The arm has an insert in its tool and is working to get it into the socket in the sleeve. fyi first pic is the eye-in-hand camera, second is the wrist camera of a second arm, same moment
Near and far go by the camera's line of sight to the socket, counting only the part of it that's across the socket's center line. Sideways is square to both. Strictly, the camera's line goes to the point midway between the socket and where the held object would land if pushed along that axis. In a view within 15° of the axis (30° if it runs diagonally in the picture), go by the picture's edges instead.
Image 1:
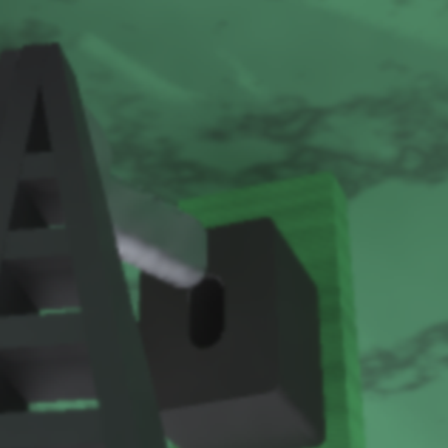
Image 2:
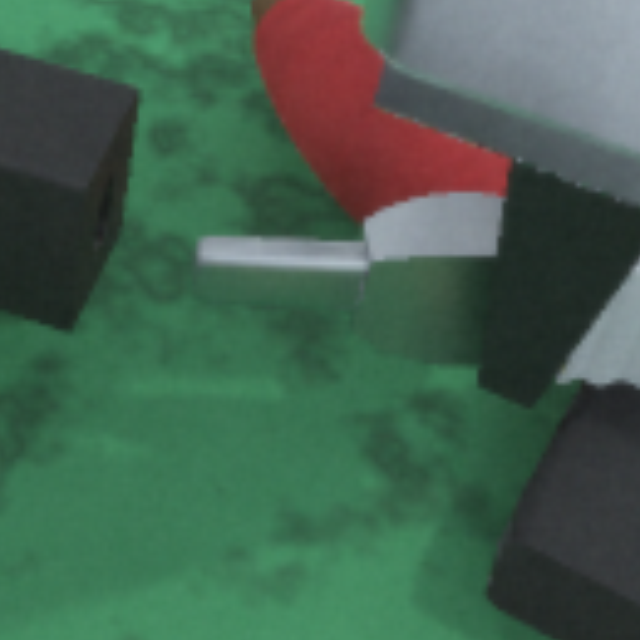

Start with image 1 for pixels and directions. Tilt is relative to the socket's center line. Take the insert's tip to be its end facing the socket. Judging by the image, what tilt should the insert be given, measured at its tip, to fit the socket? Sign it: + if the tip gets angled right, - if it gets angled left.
-16.8°

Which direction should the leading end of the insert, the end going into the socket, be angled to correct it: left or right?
left
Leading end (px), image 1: (195, 255)
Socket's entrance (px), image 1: (206, 311)
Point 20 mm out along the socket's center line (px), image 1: (137, 232)
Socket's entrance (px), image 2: (105, 211)
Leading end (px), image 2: (195, 269)
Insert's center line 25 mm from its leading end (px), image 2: (450, 280)
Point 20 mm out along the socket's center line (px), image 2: (301, 271)
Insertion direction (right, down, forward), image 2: [-0.93, -0.29, 0.24]
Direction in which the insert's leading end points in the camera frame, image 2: [-1.00, -0.04, -0.02]
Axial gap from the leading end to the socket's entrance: 10 mm
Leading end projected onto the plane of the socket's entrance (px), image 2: (95, 238)
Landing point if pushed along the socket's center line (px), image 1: (226, 294)
